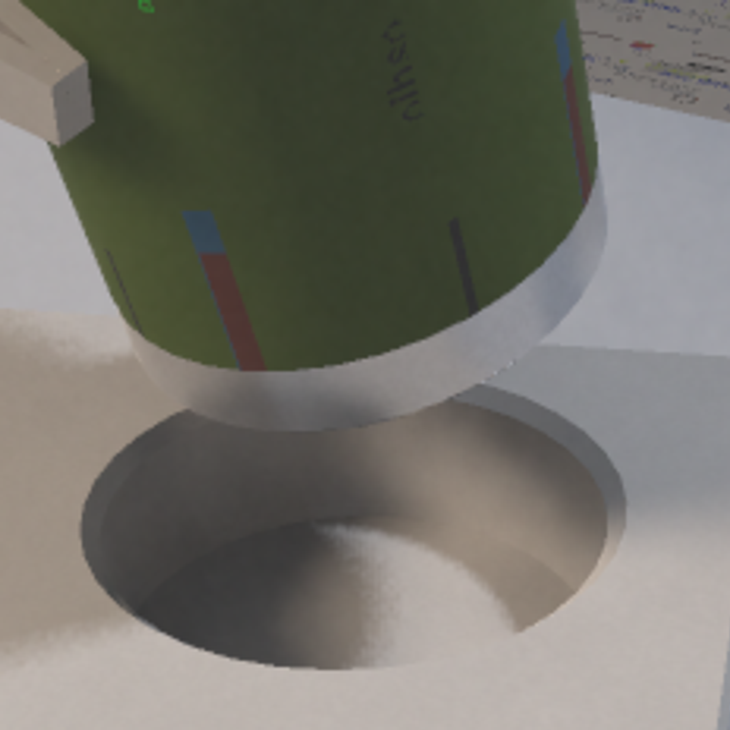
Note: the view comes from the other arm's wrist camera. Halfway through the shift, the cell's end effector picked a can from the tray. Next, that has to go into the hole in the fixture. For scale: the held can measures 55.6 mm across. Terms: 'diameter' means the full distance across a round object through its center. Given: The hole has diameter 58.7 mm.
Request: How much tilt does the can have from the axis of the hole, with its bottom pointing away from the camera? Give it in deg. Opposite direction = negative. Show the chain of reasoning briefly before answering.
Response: If it were straight, the can would be seen about 64° from end-on
It's seen about 54° from end-on
Its top leans 64 - 54 = 10° nearer to the camera, so its bottom points further from the camera
So: 10
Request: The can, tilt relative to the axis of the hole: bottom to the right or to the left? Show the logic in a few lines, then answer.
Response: Bottom at [365, 275]
30 mm back along its center line: [299, 42]
If it were straight, that would be at [356, 8]
The difference has a component of 58.6 px to the left
At about 9.68 px/mm, that's 58.6 / 9.68 = 6.1 mm
Its top leans asin(6.1 / 30) = 12° that way, so its bottom points to the right
So: Right
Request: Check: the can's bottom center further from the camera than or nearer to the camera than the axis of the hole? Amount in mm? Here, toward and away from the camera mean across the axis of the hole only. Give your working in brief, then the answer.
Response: Bottom at [365, 275], hole at [349, 503]
Gap along the axis ≈ 20.4 mm
Pushed straight in, it lands at [369, 430]
Its miss has a component of 71.8 px further from the camera
Scale that way ≈ 4.44 px/mm
Offset = 71.8 / 4.44 = 16.2 mm
So: 16.2 mm further
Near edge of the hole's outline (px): [353, 657]
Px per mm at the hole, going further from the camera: 4.7
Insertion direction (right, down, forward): [0.08, 0.76, 0.64]
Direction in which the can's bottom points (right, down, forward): [0.28, 0.61, 0.74]
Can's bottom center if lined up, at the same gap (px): [343, 343]
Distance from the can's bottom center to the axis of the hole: 16.4 mm
